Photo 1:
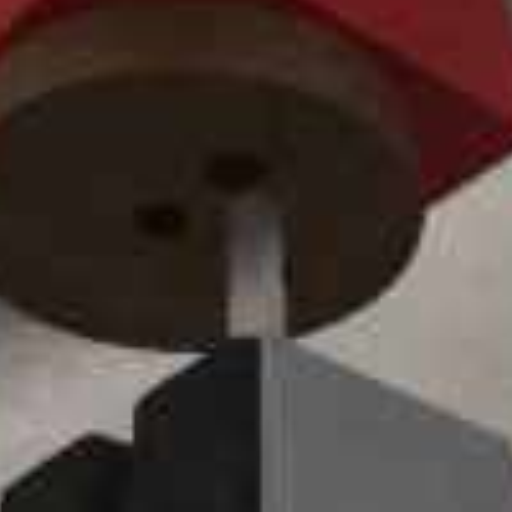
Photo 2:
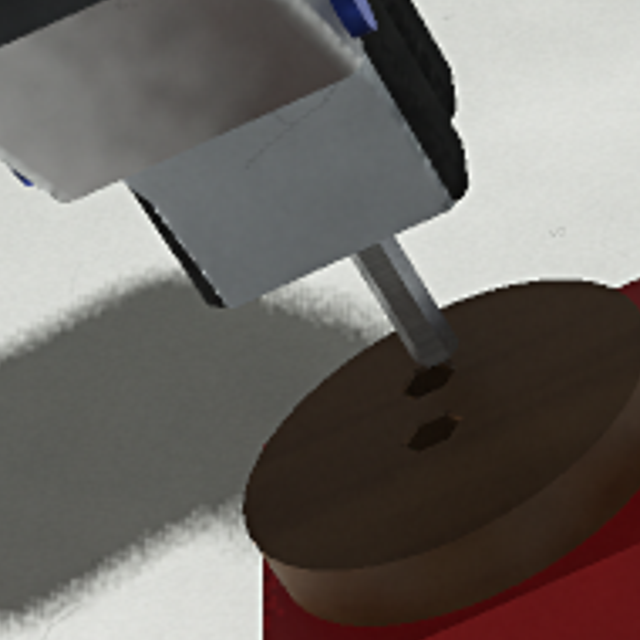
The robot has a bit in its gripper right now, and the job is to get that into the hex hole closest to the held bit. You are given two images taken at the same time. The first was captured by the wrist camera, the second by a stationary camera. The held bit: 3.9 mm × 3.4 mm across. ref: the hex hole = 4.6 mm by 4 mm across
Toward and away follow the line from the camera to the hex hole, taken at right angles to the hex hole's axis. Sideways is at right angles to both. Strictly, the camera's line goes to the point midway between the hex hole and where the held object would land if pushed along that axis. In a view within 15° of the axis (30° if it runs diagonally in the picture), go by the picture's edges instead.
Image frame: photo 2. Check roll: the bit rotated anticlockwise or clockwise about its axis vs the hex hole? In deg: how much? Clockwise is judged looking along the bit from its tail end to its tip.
Unclear from this view: somewhere between 25° clockwise and 7° anticlockwise. A closer look or another angle would help.

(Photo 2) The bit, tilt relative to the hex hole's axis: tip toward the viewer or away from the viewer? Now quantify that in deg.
0°

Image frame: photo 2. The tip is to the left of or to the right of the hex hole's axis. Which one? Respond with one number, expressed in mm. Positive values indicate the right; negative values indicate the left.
1.8

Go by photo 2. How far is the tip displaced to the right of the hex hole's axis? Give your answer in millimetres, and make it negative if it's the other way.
1.8
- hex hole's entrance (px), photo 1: (235, 174)
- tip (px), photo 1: (255, 204)
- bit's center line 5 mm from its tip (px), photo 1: (255, 272)
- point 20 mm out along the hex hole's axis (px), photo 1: (230, 488)
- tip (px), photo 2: (439, 354)
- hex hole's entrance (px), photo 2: (428, 378)
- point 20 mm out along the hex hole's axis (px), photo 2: (304, 181)
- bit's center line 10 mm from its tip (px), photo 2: (379, 257)
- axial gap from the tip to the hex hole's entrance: 1.5 mm
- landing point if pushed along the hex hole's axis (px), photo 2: (448, 369)
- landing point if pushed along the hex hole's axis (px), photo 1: (255, 184)

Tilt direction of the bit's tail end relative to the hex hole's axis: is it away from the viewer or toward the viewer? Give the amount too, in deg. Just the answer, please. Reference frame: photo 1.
0°
